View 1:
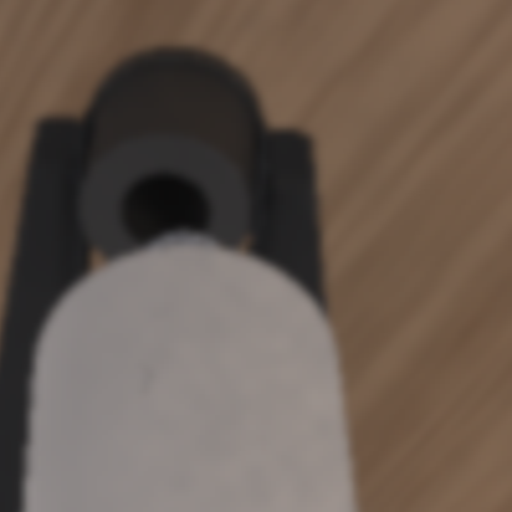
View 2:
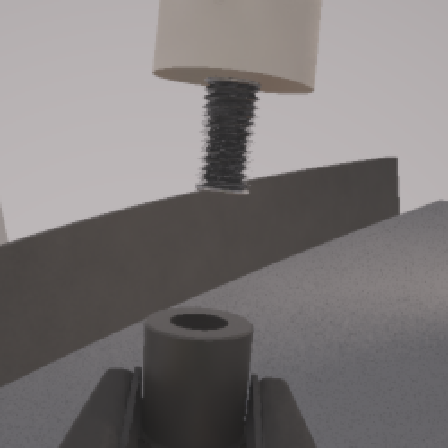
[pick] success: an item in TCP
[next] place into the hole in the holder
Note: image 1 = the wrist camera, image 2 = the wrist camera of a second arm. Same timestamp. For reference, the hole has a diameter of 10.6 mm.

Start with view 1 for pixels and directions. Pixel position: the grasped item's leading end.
(184, 273)
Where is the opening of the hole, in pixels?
(165, 212)
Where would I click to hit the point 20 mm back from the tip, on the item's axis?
(186, 375)
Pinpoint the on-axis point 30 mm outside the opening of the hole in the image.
(150, 343)
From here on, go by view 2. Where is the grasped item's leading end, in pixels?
(222, 191)
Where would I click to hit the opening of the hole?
(199, 321)
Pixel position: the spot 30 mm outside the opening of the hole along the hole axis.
(207, 154)
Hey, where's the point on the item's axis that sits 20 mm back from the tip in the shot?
(233, 83)
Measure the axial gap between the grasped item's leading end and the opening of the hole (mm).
23 mm
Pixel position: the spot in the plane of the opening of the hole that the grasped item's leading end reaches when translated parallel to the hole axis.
(214, 314)
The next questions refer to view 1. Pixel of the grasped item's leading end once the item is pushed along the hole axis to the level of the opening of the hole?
(193, 177)
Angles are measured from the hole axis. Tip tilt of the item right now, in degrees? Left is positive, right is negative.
+3.1°
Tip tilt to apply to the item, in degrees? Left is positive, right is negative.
-3.1°
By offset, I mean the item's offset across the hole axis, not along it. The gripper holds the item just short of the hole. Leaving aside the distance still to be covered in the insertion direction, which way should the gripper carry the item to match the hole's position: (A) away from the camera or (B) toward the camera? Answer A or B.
A
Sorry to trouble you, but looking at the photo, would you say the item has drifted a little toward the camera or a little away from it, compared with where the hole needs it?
toward
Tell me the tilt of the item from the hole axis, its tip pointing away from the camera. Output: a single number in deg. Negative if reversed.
0.3
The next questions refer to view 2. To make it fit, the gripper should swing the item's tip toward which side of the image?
Right
